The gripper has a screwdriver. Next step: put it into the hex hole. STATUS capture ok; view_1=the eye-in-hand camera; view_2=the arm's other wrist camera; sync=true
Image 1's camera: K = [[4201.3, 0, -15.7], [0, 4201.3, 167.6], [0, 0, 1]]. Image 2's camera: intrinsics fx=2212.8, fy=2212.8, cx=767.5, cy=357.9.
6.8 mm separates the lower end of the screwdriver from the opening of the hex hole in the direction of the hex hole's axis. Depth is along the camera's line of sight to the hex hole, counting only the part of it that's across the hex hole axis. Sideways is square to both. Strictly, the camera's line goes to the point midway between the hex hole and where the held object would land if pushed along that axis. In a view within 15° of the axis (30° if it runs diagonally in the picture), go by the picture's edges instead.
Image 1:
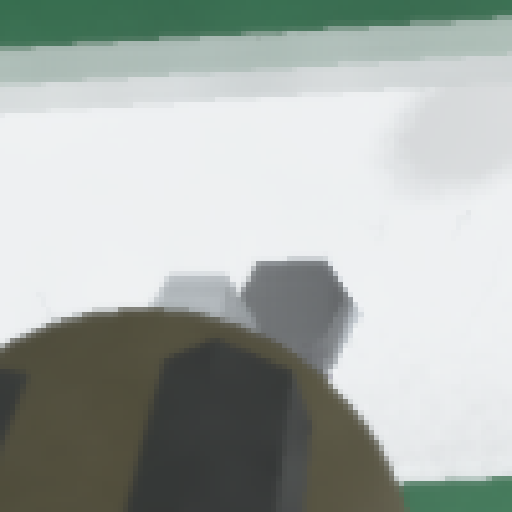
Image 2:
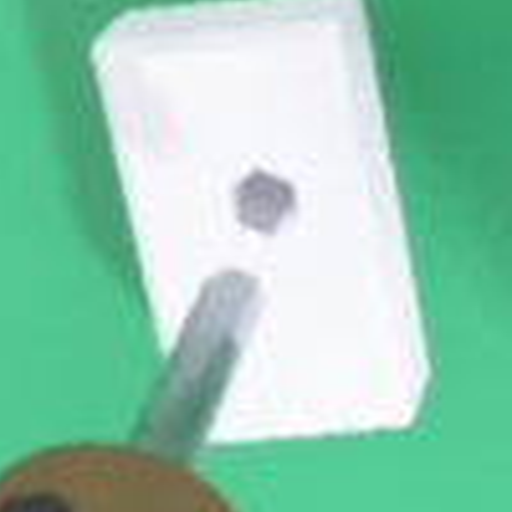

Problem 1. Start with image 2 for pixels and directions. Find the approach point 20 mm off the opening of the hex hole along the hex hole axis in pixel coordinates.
[201, 300]
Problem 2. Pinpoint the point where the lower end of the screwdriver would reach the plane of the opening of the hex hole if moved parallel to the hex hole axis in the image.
[254, 258]
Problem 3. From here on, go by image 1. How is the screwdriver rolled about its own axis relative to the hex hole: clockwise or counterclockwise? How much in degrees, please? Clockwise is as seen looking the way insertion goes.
4 deg clockwise
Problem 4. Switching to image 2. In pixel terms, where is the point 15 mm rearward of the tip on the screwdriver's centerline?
[190, 391]
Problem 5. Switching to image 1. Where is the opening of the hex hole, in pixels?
[294, 318]
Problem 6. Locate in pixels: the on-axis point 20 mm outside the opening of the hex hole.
[332, 432]
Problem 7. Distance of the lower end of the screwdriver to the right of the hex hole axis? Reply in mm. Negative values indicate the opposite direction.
-4.5
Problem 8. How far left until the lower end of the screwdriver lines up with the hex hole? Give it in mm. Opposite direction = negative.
-4.5
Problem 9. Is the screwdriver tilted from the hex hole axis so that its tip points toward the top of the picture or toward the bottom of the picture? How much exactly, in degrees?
0 deg
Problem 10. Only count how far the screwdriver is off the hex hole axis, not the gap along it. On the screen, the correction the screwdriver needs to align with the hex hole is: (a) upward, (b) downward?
(b) downward
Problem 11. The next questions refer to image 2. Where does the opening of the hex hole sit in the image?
[263, 203]
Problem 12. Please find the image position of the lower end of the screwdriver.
[235, 290]
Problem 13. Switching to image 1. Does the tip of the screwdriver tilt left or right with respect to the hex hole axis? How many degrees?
6 deg right
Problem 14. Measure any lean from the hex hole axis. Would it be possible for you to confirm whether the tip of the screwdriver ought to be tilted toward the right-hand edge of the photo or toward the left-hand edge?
It ought to be tilted toward the left-hand edge.
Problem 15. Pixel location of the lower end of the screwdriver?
[198, 323]
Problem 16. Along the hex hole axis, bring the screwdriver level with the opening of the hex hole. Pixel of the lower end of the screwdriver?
[190, 289]
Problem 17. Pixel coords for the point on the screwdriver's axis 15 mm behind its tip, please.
[179, 412]
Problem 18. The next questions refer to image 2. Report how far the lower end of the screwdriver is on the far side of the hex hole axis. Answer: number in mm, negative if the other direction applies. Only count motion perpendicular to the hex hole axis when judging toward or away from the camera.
4.4
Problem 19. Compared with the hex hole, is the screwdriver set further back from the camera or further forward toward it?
Further back
